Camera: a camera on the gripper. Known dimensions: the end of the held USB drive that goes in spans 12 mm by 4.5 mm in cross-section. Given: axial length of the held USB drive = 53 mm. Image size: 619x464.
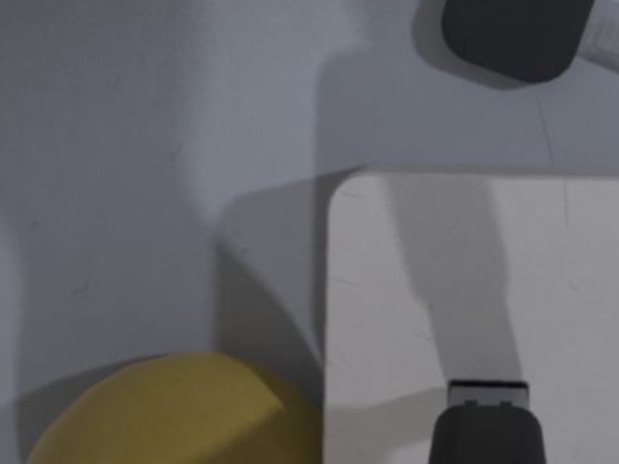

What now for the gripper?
It's lined up and straight, so guide it straight in.

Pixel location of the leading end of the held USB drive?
[488, 401]

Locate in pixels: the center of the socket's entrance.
[488, 397]

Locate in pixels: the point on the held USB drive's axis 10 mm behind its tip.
[487, 432]

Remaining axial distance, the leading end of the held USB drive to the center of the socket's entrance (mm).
1.5 mm

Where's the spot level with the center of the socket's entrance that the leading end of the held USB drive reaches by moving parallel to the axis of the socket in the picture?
[488, 397]

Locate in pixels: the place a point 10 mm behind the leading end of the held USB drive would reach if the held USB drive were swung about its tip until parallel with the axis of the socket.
[487, 432]
